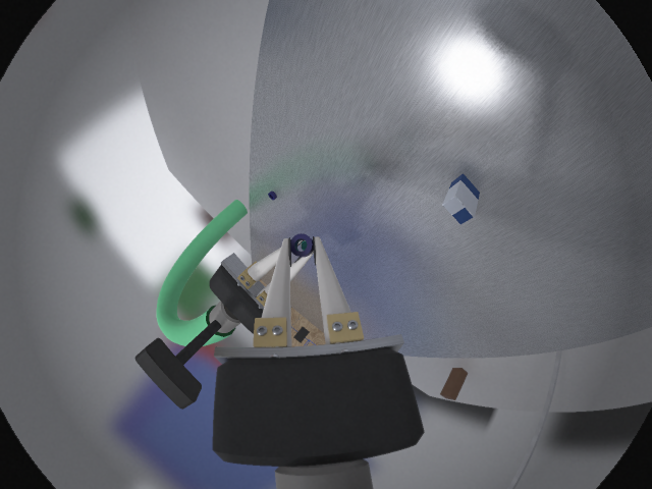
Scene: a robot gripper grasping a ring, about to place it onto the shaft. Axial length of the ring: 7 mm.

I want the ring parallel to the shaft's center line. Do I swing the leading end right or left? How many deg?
Hard to tell from this view: somewhere between 32 degrees left and 3 degrees left. A closer look or another angle would help.
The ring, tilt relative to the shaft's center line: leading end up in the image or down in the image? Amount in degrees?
Can't tell exactly from this view: somewhere between 7 degrees down and 35 degrees down. I'd look again from closer, or from another side.
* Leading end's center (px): (303, 246)
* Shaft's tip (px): (306, 246)
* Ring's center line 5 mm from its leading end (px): (301, 245)
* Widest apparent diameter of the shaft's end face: 11 px
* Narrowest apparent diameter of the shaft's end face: 10 px
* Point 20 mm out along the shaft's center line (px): (306, 247)
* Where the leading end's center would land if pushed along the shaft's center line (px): (303, 246)
